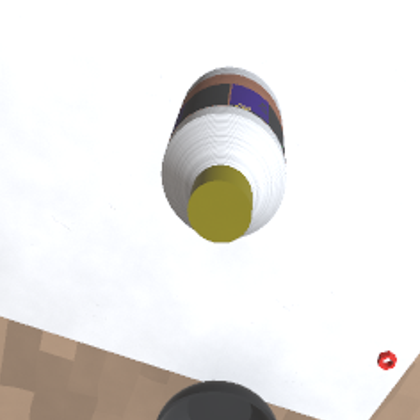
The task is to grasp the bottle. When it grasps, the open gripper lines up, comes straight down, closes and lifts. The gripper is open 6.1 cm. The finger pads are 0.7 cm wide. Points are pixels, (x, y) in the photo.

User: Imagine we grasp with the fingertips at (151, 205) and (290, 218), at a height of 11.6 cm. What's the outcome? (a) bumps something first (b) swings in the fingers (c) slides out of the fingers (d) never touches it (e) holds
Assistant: e
